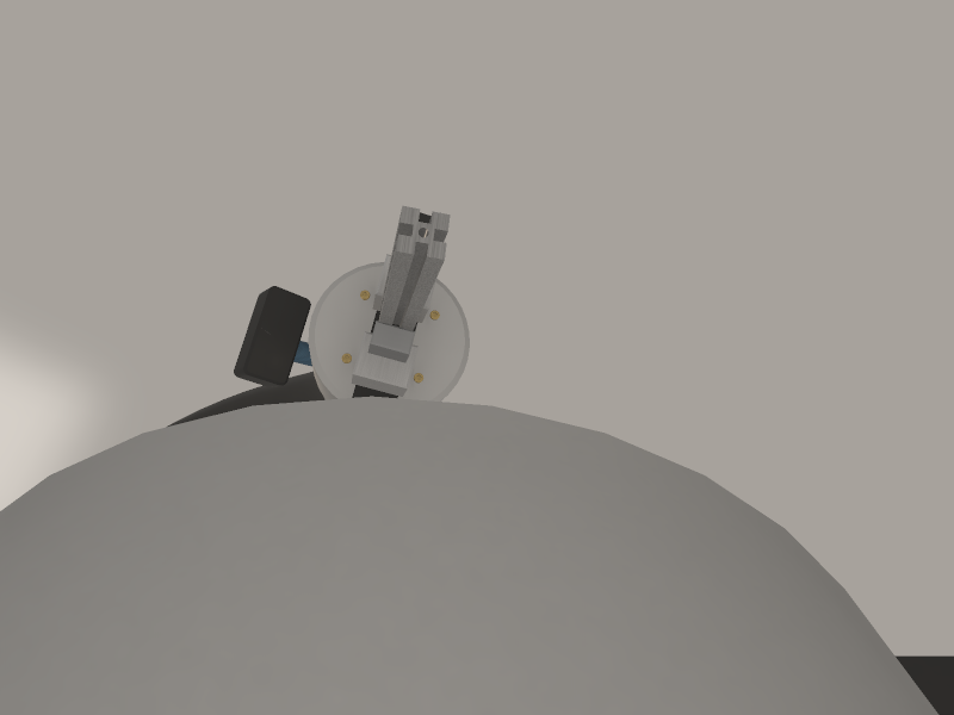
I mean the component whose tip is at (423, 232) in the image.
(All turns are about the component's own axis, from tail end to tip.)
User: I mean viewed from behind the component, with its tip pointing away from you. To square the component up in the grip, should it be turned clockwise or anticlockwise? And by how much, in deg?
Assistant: Anticlockwise, 7°
